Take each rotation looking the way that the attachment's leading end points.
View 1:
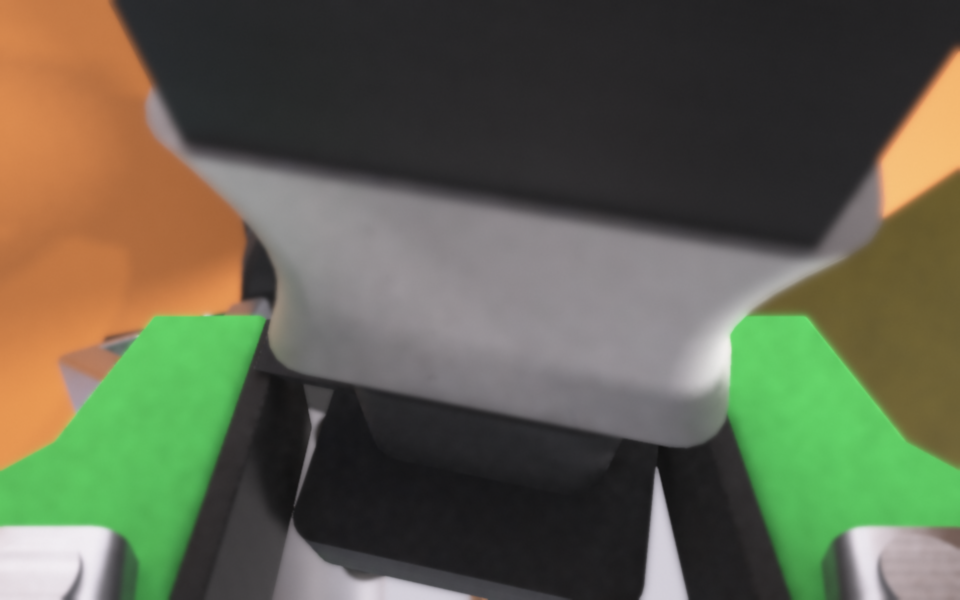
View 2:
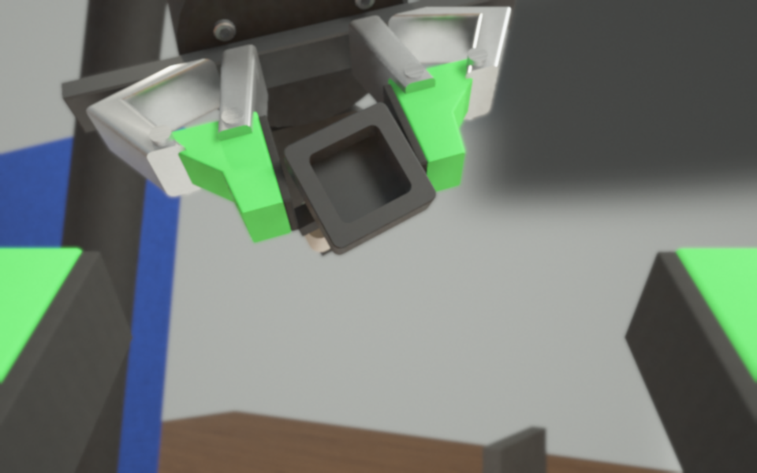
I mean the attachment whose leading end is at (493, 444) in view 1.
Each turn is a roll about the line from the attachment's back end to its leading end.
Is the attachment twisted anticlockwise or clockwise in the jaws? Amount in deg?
Clockwise, 12°
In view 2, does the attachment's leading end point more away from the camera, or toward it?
Toward
